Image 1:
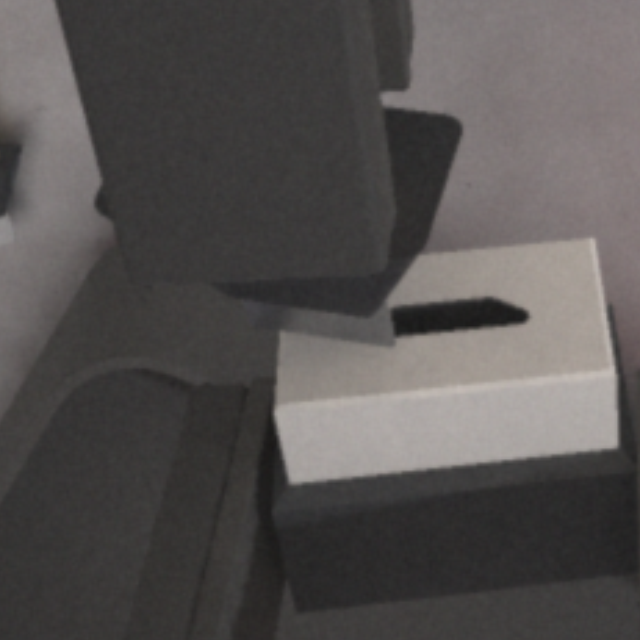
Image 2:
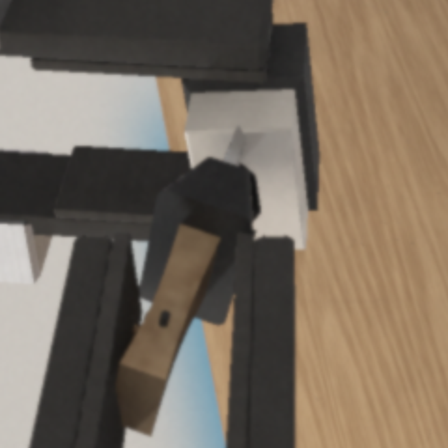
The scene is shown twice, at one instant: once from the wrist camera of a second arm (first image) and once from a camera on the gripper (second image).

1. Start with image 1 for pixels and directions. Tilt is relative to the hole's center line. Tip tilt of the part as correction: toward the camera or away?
As correction, the tip should be tilted 11° toward the camera.
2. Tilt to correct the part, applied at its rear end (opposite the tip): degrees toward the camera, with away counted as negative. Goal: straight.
-11°
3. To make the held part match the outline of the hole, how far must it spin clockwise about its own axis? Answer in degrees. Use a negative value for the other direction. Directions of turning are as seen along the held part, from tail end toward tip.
-17
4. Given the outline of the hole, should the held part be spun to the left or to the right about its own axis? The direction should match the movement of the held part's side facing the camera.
Right
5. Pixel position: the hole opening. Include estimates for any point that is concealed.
(443, 316)
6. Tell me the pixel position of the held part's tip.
(326, 328)
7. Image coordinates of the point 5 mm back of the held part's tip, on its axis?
(316, 291)
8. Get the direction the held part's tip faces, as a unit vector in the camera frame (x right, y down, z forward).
[0.00, 0.67, 0.74]
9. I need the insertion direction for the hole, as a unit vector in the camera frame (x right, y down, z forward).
[0.01, 0.80, 0.60]
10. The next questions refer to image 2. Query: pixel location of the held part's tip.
(236, 153)
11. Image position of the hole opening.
(247, 194)
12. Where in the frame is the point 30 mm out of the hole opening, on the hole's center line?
(228, 370)
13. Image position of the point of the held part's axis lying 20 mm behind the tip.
(193, 260)
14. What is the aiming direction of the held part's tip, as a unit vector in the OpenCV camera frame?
[0.25, -0.58, 0.77]
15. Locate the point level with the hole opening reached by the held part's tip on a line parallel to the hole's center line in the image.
(237, 150)
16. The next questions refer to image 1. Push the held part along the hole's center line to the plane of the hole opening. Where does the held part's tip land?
(327, 333)
